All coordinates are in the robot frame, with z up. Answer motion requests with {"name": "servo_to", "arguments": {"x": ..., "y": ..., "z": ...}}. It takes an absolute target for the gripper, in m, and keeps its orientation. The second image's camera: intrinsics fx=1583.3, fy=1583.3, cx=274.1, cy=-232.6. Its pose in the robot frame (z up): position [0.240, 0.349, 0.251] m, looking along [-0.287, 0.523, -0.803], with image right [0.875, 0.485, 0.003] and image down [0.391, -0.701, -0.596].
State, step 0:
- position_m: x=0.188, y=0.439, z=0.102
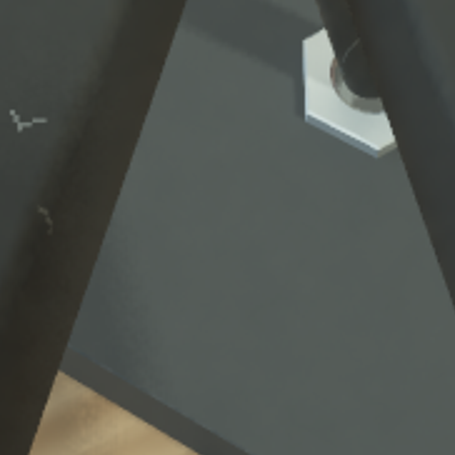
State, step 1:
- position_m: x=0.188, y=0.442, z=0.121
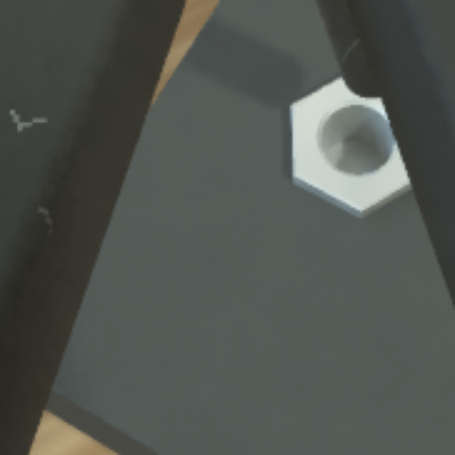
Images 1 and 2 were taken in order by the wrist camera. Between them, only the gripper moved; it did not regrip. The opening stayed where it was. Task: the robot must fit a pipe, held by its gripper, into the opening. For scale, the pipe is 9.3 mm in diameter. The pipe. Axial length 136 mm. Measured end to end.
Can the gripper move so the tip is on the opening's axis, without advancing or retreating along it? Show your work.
Now at x=0.188, y=0.442, z=0.121
Move by x=0.000, y=-0.002, z=0.000
x: 0.188 + 0.000 = 0.188
y: 0.442 - 0.002 = 0.440
z: 0.121 + 0.000 = 0.121
Final answer: {"name": "servo_to", "arguments": {"x": 0.188, "y": 0.440, "z": 0.121}}

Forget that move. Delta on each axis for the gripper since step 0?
x=0.000, y=0.003, z=0.019

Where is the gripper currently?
x=0.188, y=0.442, z=0.121
